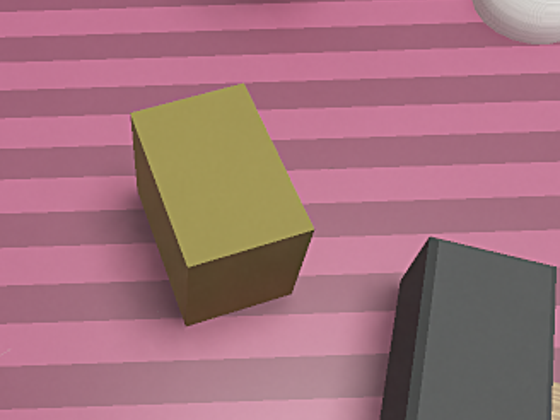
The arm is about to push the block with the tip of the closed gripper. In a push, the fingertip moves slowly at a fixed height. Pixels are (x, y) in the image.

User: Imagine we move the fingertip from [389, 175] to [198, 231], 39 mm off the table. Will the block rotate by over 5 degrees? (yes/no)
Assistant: yes
